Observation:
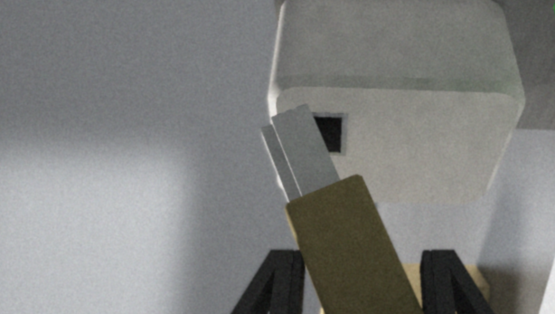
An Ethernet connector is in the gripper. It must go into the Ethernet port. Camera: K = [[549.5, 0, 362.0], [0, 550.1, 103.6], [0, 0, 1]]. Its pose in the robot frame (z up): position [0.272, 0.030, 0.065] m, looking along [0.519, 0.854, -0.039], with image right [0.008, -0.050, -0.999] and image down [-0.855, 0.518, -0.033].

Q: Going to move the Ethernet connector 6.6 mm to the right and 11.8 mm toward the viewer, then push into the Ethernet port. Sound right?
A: No. That move goes the wrong way. Swing the Ethernet connector's tail end 26° to the left and 17° toward the viewer, pivoting on its tip. Twist it 3° clockwise, as seen from its tail end. Move the Ethernet connector 6.6 mm to the right and 11.8 mm away from the viewer. Then slide it straight in.
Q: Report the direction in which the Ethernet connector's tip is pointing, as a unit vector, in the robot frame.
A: [0.90, -0.15, 0.42]
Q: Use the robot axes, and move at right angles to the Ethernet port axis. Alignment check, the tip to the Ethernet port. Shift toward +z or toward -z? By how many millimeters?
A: 5.7 mm -z
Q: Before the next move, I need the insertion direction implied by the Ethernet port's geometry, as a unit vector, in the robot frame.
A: [0.99, 0.16, 0.00]
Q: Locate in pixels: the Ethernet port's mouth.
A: (324, 135)
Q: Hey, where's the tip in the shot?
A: (290, 121)
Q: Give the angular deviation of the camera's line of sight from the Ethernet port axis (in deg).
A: 53
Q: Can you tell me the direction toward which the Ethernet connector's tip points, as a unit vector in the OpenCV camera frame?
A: [-0.40, -0.86, 0.32]
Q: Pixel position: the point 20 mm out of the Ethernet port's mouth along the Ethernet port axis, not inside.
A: (319, 223)
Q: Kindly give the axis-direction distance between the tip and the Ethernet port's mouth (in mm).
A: 6.5
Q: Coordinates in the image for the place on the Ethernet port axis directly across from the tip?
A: (322, 161)
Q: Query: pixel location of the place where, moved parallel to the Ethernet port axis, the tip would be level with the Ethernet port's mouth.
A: (293, 94)
